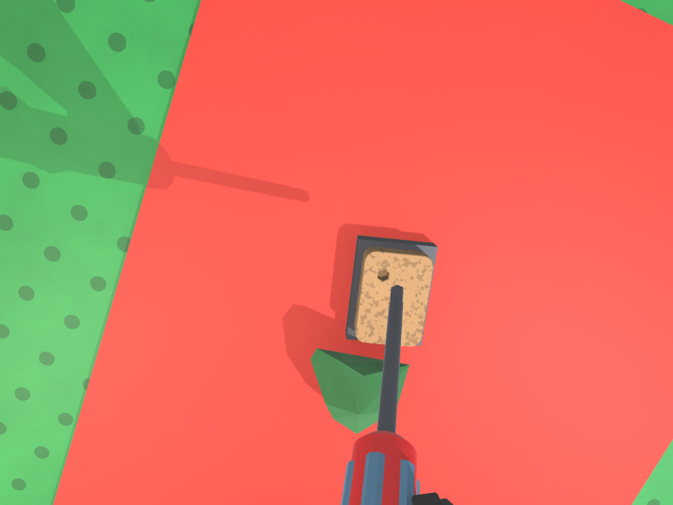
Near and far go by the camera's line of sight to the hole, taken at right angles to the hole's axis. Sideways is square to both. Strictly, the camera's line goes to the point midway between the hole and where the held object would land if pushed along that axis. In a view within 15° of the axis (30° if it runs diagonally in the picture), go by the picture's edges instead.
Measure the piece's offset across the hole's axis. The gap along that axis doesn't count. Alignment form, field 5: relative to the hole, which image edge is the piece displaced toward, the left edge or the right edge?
Right edge
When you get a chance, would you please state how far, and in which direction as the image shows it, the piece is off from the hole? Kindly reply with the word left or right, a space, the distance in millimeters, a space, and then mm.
right 3.2 mm
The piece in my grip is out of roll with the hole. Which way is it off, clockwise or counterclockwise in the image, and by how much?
Counterclockwise, by 13.4°.
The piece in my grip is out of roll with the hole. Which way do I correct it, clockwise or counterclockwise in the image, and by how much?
Clockwise, by 13.4°.
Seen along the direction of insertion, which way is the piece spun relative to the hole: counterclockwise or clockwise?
It's spun counterclockwise.
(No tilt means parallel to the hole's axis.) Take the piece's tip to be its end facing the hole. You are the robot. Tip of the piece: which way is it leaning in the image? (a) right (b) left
a
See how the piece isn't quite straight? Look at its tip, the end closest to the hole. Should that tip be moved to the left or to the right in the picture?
Left
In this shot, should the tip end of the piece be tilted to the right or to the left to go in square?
It should be tilted to the left.
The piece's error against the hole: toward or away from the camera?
Toward
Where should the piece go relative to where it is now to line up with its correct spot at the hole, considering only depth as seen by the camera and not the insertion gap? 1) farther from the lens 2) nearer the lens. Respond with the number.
1
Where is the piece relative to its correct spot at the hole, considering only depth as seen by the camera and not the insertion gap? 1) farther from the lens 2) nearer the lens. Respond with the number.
2
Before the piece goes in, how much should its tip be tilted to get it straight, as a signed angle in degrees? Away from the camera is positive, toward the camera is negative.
+13.8°
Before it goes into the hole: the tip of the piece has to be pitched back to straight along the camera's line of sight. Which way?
Away from the lens
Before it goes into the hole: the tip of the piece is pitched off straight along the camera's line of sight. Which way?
Toward the lens
